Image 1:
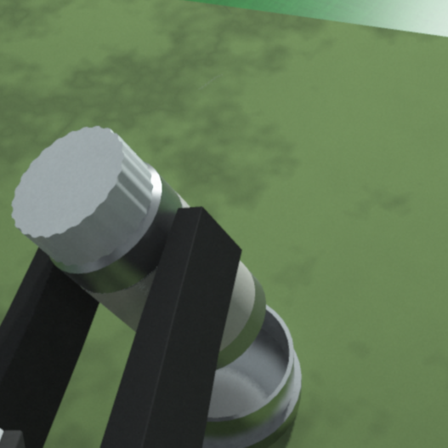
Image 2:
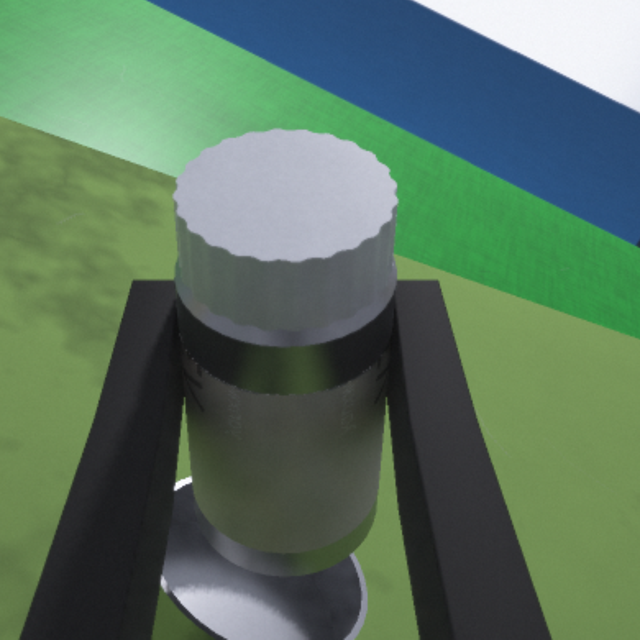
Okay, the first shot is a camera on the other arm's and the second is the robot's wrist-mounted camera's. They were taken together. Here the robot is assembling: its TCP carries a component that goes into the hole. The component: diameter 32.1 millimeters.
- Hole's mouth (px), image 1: x=218, y=353
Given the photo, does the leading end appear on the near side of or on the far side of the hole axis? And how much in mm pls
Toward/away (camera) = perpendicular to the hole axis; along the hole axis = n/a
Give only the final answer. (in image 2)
2.1 mm to the far side
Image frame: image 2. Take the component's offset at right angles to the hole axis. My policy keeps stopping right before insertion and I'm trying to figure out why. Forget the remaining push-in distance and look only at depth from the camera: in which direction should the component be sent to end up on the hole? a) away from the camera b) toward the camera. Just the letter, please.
b
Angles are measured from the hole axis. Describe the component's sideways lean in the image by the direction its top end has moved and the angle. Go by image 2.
Left, 17°
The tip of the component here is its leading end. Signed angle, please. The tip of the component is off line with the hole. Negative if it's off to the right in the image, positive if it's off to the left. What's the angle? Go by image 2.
-17°
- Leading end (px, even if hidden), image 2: x=285, y=504
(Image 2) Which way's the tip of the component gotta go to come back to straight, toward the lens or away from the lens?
Toward
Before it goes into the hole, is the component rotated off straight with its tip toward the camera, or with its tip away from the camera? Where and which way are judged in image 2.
It's rotated with its tip away from the camera.
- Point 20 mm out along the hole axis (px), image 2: x=303, y=480
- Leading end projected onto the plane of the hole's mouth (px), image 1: x=220, y=347
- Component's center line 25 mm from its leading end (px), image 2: x=285, y=408
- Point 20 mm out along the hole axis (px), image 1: x=212, y=312
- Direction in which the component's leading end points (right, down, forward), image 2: [0.00, 0.78, 0.63]
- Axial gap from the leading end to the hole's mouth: 12.1 mm
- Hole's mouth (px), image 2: x=259, y=559
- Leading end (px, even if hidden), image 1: x=217, y=322
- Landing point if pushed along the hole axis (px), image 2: x=259, y=550
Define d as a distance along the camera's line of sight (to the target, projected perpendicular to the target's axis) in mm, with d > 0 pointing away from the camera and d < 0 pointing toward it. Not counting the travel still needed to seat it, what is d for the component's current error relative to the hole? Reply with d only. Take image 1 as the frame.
2.0
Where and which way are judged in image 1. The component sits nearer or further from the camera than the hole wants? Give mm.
Further, 2.0 mm.
